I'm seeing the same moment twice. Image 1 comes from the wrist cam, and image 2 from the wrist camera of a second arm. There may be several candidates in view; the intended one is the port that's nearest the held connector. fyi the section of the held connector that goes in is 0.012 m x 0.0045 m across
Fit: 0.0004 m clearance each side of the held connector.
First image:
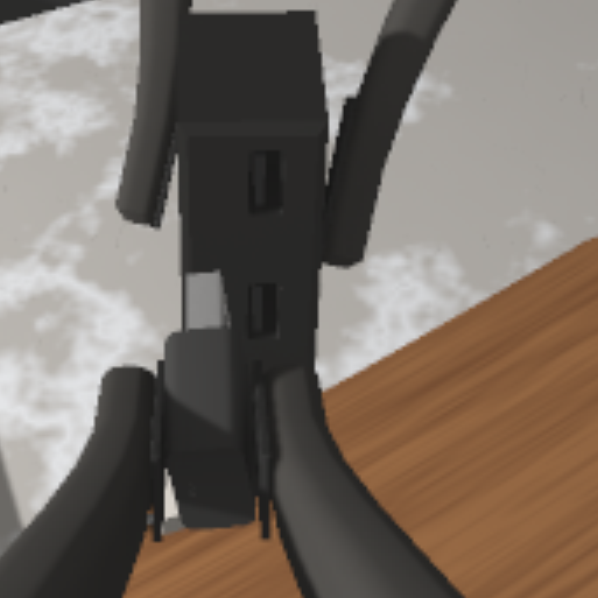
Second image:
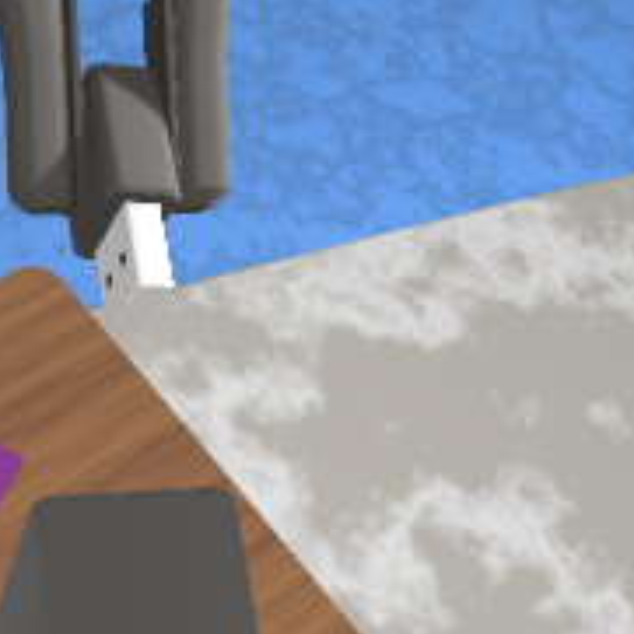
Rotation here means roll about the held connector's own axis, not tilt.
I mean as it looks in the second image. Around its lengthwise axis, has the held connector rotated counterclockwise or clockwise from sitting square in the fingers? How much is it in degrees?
7.7° clockwise
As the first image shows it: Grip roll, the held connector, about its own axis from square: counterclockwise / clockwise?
Counterclockwise
